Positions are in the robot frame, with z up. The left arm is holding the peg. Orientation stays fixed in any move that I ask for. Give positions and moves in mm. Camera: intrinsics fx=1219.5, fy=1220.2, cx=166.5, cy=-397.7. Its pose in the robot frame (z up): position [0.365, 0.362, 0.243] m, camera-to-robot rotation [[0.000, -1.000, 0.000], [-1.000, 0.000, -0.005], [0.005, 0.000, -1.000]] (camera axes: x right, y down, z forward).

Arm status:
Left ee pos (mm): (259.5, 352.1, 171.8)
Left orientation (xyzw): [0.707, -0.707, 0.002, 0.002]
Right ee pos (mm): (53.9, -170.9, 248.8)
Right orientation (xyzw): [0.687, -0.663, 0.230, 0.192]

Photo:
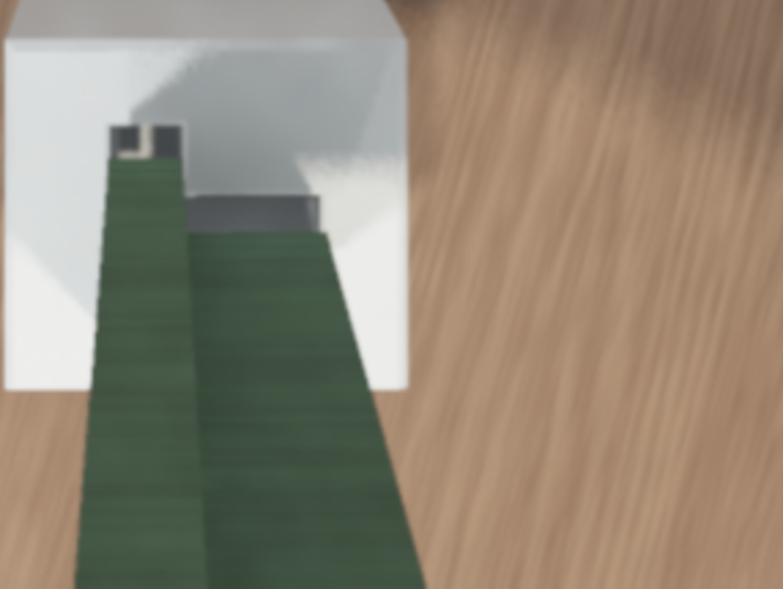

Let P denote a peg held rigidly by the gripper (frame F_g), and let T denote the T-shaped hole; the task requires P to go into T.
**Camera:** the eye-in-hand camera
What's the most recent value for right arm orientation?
[0.687, -0.663, 0.230, 0.192]
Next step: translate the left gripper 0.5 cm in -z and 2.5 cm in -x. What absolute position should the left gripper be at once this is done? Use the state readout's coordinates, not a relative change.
(234.5, 352.1, 166.8)
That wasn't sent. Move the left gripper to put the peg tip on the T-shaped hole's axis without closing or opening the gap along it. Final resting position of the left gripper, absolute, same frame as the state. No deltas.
(259.6, 352.1, 171.8)
